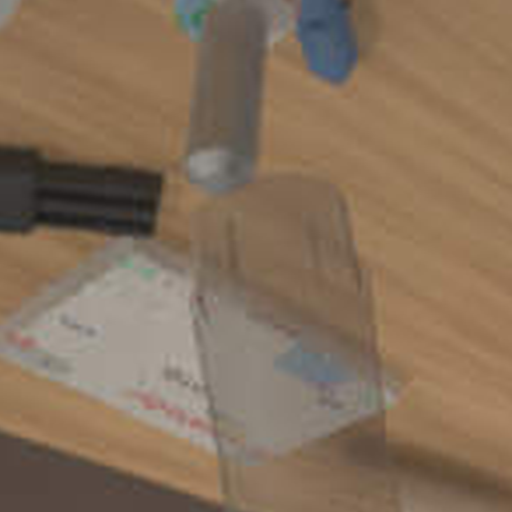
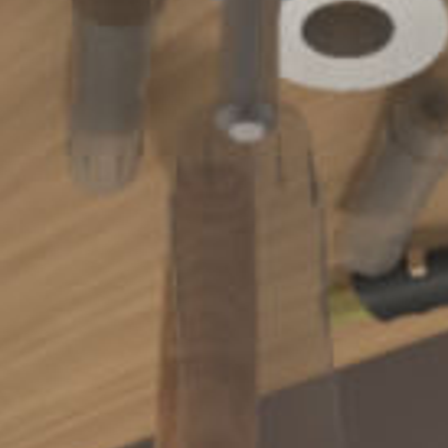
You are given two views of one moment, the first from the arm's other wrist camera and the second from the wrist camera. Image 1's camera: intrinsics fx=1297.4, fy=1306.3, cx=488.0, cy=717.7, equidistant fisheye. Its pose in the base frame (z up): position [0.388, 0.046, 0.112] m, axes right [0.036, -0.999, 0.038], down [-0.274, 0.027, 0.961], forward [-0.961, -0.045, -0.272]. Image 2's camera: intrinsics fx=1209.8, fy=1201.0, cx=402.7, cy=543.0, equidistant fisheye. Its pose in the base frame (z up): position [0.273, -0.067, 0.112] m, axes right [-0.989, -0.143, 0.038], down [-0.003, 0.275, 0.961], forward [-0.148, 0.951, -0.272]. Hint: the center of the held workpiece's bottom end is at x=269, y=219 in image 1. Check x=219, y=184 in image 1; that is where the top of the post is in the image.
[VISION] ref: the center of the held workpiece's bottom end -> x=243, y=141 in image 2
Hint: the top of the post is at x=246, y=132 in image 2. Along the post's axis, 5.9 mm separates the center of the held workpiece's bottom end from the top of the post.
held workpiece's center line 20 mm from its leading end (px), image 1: x=291, y=372
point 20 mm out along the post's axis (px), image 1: x=207, y=328
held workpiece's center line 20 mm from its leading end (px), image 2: x=249, y=260
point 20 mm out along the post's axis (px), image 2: x=243, y=257
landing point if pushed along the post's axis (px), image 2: x=244, y=105
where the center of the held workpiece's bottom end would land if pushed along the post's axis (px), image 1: x=271, y=179
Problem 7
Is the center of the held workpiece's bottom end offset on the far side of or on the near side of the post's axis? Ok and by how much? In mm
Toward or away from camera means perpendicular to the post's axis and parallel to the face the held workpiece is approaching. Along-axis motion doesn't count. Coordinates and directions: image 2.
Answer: 6.2 mm to the near side
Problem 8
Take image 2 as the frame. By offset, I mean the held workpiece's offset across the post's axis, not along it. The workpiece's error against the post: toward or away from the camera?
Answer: Toward
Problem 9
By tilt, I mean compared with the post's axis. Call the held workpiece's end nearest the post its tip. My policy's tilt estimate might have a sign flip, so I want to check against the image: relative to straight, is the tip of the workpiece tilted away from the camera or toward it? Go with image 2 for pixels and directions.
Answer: The tip is tilted away from the camera.
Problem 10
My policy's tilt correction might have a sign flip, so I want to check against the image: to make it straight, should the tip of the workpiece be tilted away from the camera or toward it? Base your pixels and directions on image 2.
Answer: The tip should be tilted toward the camera.
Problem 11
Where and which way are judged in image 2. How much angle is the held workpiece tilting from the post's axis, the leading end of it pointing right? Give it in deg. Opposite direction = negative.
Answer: -3.3
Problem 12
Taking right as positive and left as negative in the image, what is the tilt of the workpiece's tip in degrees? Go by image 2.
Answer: -3.3°
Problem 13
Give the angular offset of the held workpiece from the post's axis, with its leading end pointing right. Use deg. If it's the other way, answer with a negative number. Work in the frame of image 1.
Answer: -9.3
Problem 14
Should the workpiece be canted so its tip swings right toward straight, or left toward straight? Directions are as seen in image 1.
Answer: Right
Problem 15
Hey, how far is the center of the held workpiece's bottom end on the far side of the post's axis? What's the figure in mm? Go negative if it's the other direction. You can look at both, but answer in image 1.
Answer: -1.5
